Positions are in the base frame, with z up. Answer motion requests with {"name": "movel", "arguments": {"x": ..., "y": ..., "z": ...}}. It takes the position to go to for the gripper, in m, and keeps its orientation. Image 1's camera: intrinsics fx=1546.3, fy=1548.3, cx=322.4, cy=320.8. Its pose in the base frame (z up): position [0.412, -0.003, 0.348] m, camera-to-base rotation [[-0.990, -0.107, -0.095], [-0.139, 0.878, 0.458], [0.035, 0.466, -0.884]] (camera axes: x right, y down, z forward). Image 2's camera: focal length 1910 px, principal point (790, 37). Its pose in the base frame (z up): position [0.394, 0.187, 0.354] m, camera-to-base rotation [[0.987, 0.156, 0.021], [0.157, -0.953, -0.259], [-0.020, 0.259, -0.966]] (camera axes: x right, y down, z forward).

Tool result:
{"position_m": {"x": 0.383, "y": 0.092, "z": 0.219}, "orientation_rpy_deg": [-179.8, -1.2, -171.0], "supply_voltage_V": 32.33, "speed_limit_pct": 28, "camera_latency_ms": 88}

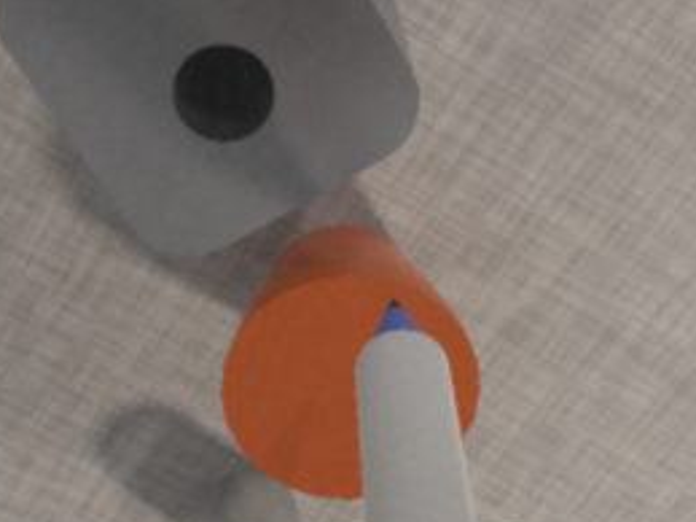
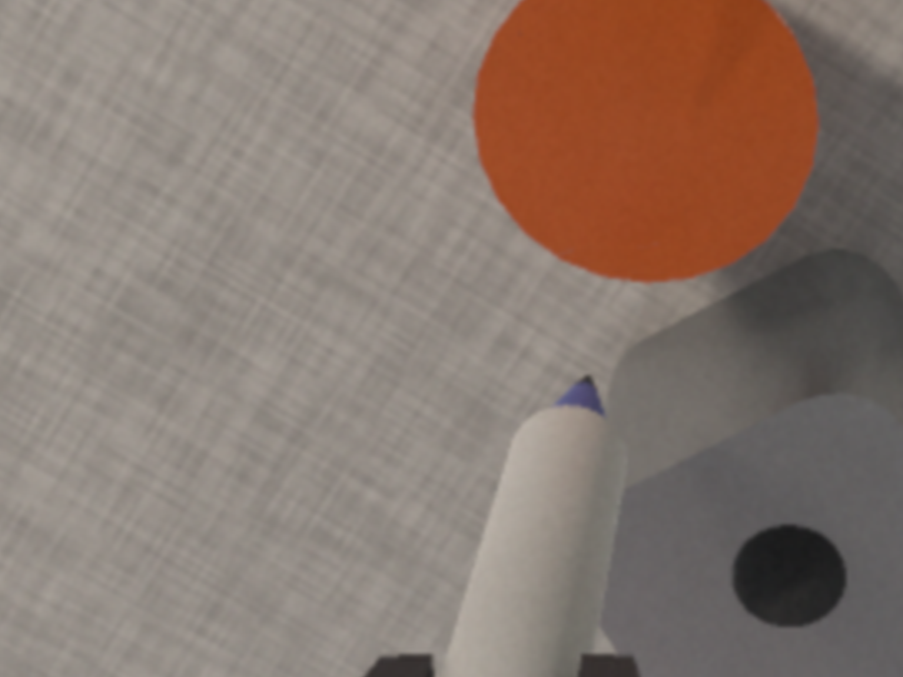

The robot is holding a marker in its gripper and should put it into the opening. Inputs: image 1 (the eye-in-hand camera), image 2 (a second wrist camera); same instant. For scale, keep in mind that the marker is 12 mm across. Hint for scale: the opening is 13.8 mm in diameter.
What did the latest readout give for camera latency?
88 ms
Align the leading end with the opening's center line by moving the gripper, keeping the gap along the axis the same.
{"name": "movel", "arguments": {"x": 0.410, "y": 0.067, "z": 0.219}}
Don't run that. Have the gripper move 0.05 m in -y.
{"name": "movel", "arguments": {"x": 0.383, "y": 0.042, "z": 0.219}}
